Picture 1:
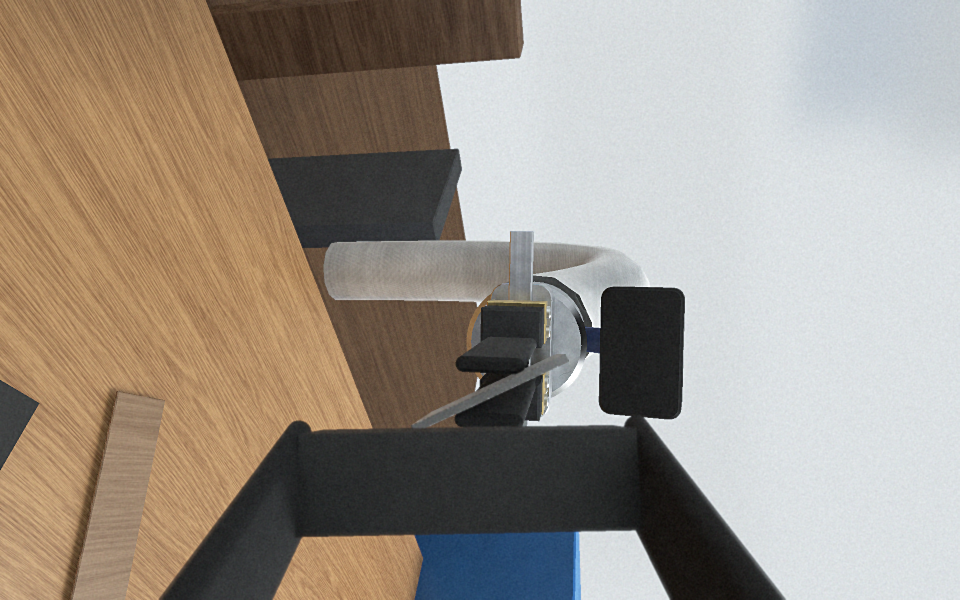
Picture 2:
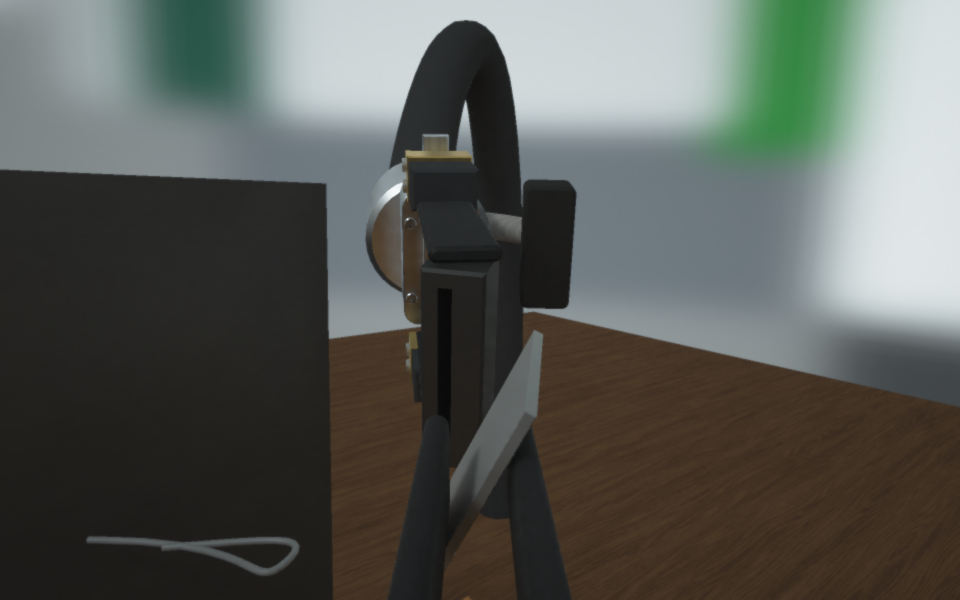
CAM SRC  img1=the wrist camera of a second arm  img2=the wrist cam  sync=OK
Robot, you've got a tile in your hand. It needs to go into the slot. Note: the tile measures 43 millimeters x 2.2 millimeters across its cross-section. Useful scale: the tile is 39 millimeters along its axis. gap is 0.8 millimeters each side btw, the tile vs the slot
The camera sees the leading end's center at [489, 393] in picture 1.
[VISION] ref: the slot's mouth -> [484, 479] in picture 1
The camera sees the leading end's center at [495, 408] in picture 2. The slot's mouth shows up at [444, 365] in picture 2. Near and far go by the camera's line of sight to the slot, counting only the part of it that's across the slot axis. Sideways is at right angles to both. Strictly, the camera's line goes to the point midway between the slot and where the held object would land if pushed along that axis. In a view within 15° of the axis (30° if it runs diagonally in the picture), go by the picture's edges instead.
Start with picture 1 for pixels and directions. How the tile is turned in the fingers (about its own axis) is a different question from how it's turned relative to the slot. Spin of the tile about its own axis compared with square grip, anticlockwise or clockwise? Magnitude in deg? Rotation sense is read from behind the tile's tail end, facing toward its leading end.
26° clockwise
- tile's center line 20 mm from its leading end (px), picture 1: [492, 389]
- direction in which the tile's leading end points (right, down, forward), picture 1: [-0.06, -0.10, -0.99]
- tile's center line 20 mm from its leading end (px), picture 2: [484, 454]
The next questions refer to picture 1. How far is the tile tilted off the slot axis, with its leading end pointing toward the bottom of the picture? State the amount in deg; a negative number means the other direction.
4
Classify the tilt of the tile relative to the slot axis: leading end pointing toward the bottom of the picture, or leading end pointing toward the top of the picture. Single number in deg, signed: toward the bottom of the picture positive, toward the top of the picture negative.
4
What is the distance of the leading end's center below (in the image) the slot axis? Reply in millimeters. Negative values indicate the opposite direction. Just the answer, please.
-18.0
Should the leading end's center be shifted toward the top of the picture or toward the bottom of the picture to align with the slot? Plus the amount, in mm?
18.0 mm down
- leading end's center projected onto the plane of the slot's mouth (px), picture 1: [493, 392]
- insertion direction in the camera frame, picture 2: [0.20, -0.35, 0.91]
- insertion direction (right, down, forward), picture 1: [0.02, -0.17, -0.99]
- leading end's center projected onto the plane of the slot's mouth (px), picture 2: [510, 366]
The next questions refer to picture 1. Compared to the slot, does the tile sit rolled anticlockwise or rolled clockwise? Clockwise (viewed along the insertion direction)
clockwise
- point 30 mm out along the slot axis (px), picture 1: [481, 464]
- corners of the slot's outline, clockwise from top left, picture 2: [437, 287], [451, 289], [450, 436], [437, 434]
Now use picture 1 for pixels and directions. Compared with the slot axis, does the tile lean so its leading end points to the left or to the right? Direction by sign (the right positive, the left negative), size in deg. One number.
-5
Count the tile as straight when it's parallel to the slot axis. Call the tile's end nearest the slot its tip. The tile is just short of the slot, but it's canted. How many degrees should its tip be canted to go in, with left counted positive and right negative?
-5°
